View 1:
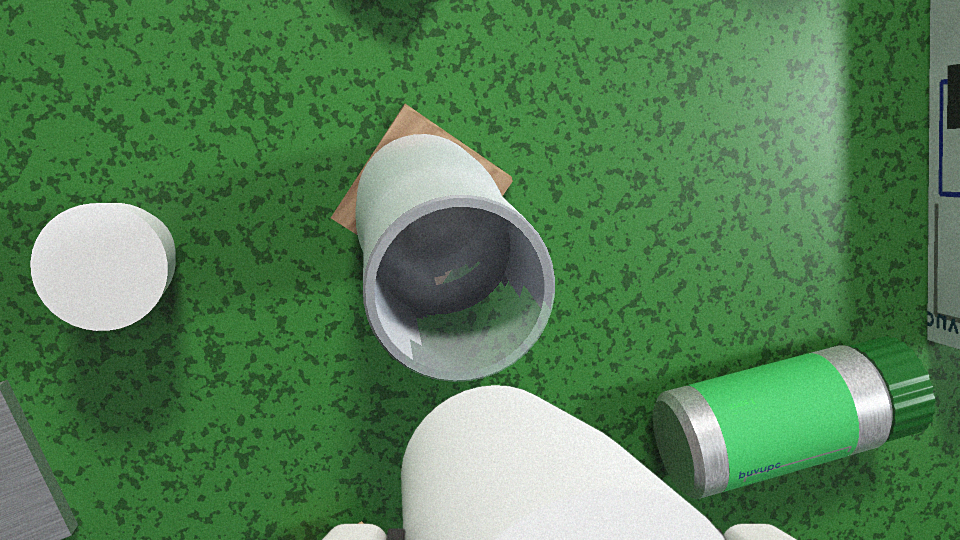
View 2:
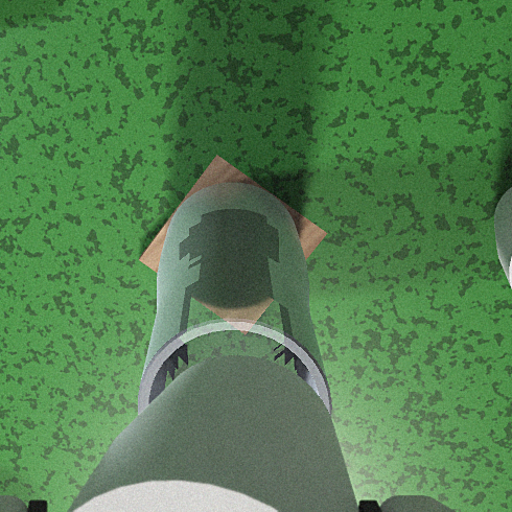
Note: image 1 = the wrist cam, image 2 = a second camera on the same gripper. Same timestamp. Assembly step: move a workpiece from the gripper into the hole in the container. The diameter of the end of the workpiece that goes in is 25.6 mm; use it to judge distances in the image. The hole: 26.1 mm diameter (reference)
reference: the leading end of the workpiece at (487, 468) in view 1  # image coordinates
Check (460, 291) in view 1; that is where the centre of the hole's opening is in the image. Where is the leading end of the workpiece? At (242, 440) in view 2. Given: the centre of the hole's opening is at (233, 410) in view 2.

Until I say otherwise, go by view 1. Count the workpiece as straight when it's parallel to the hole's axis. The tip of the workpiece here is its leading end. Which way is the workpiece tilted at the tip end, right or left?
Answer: Left
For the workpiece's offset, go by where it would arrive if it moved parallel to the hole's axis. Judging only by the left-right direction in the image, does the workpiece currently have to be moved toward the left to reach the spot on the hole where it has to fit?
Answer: No
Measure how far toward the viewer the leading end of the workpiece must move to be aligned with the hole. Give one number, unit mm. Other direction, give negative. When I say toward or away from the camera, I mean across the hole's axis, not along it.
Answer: 11.9
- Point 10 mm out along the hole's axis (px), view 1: (468, 309)
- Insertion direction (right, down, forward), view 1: [-0.12, -0.23, 0.97]
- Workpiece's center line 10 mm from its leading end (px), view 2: (230, 487)
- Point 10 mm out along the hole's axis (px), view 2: (233, 441)
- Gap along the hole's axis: 33.6 mm
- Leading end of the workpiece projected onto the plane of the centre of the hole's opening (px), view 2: (239, 332)
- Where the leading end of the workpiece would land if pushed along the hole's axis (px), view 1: (457, 369)
